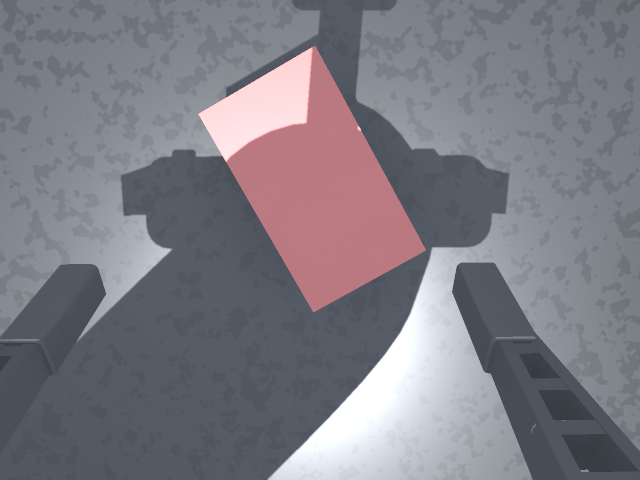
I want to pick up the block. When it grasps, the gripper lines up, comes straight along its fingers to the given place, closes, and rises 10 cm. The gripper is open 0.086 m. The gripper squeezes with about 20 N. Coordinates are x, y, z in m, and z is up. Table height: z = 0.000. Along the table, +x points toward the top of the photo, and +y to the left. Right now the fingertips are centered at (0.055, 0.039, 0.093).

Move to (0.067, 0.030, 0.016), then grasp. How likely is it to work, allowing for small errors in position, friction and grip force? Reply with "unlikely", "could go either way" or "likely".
likely
